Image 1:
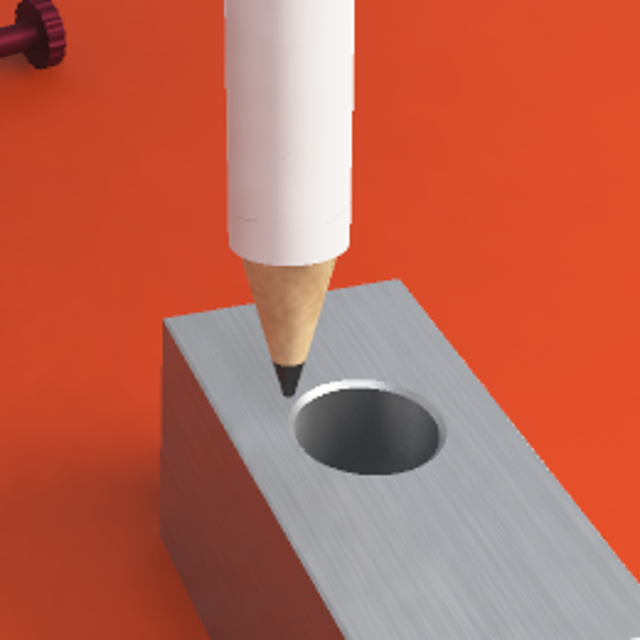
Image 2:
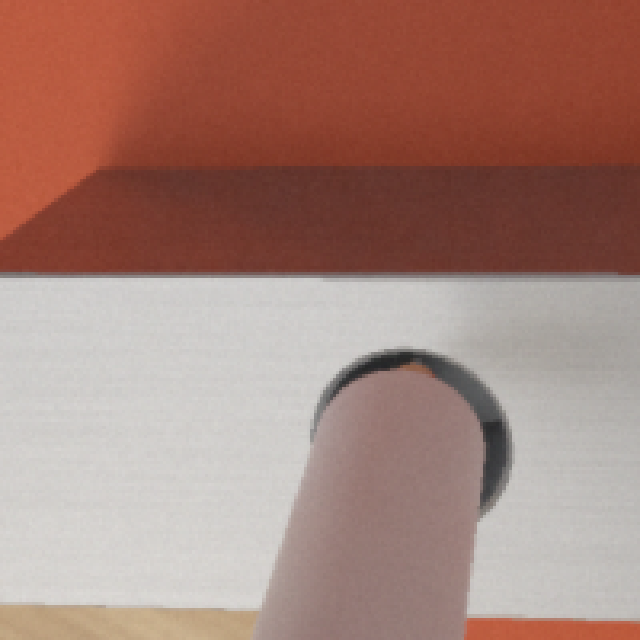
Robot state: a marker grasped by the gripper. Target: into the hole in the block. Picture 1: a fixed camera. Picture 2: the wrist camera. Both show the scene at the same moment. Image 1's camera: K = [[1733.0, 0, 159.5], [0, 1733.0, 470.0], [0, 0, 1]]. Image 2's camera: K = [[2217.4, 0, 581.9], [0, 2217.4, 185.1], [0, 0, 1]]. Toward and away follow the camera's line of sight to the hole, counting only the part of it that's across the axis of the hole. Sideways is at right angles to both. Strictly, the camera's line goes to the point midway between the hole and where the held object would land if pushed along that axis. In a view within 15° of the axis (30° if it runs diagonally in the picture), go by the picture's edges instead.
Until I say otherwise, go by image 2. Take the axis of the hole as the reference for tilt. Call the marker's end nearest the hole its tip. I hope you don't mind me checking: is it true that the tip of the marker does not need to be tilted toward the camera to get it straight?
No
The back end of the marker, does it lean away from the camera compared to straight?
No
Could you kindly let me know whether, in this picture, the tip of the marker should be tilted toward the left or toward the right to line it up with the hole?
The tip should be tilted toward the right.
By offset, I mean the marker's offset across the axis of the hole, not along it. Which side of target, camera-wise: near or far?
Near.
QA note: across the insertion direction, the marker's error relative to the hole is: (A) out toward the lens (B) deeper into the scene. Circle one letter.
A
